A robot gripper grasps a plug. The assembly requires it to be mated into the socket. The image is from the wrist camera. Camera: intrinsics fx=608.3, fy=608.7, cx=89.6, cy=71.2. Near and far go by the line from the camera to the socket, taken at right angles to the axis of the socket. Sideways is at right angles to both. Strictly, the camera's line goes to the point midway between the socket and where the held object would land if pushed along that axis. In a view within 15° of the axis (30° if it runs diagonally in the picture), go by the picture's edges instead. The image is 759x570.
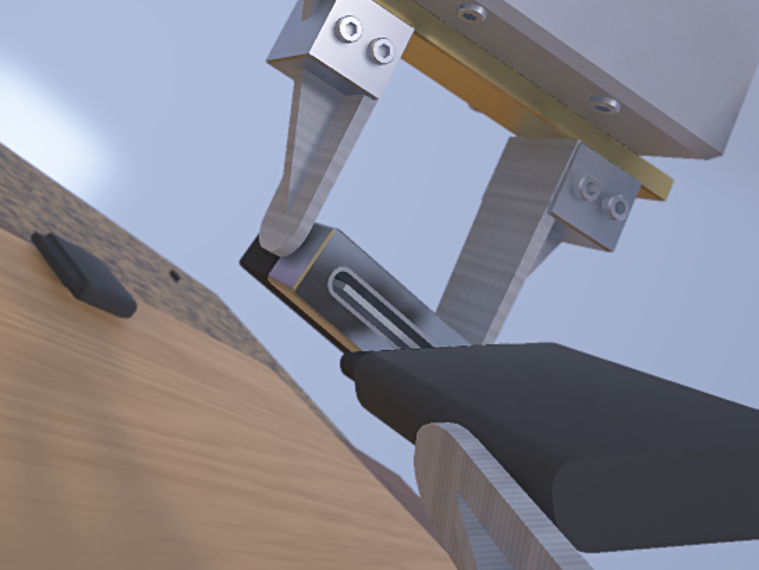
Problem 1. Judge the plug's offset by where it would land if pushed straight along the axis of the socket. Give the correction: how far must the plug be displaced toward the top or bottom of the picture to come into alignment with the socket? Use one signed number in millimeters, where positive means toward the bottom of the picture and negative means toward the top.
-2.0 mm
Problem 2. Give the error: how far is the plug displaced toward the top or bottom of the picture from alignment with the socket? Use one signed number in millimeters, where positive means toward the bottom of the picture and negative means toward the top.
+2.0 mm
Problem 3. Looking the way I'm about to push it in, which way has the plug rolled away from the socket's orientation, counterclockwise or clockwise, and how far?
Counterclockwise, 41°.
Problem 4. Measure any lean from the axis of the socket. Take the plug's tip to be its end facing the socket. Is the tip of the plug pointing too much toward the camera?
No
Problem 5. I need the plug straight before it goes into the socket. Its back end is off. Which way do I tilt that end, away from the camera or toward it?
Away from the camera.
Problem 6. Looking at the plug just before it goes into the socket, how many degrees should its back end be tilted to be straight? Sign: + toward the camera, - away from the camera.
-9°
